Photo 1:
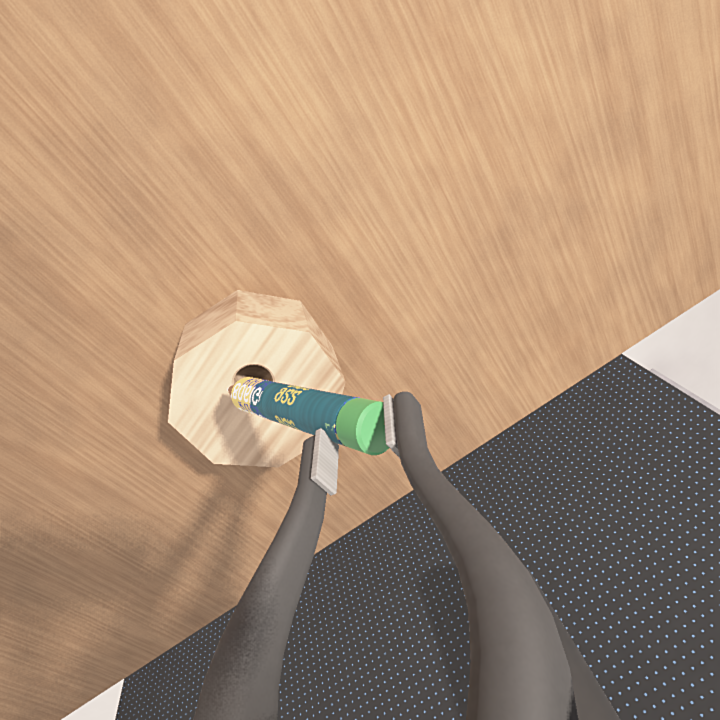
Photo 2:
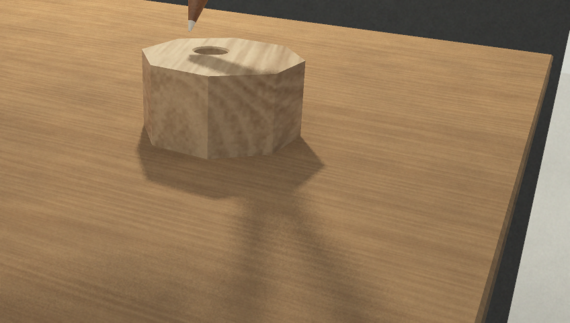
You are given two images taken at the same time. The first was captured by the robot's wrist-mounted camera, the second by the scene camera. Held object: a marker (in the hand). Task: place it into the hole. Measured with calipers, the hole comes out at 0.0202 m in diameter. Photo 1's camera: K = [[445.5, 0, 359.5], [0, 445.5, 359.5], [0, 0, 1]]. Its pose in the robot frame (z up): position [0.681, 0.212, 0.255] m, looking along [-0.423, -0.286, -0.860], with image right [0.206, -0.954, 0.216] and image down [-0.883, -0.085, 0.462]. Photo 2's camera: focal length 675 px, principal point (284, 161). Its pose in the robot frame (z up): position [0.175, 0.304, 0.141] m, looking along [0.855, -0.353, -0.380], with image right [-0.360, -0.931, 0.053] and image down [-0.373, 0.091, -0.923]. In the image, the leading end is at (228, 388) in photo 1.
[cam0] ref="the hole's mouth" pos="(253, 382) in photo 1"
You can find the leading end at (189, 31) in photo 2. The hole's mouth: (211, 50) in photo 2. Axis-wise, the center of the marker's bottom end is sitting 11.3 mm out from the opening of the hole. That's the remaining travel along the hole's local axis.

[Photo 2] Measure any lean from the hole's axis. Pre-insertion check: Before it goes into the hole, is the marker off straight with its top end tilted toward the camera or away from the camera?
Its top end is tilted 31° away from the camera.

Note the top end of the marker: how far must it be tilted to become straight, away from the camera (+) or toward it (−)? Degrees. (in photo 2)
-31°

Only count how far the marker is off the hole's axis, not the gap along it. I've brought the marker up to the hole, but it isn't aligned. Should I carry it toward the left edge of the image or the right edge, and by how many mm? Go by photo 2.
The right edge, 12.7 mm

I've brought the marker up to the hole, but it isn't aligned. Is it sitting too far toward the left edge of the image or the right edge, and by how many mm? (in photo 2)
The left edge, 12.7 mm

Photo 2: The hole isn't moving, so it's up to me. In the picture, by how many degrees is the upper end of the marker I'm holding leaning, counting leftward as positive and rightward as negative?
-13°

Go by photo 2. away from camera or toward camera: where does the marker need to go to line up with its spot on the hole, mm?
away from camera, 1.4 mm

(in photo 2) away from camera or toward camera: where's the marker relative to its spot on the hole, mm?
toward camera, 1.4 mm

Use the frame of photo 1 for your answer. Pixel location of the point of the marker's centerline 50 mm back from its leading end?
(272, 400)

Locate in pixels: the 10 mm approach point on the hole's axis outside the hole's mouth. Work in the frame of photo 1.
(253, 392)

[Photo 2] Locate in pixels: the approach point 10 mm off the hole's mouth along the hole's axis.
(211, 33)

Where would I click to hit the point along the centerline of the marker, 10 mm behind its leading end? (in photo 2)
(193, 15)

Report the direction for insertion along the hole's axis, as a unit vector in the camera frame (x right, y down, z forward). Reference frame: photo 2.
[-0.05, 0.92, 0.38]

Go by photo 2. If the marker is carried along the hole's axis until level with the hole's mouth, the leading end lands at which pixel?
(189, 50)

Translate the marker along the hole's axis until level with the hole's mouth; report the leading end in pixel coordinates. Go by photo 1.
(229, 377)
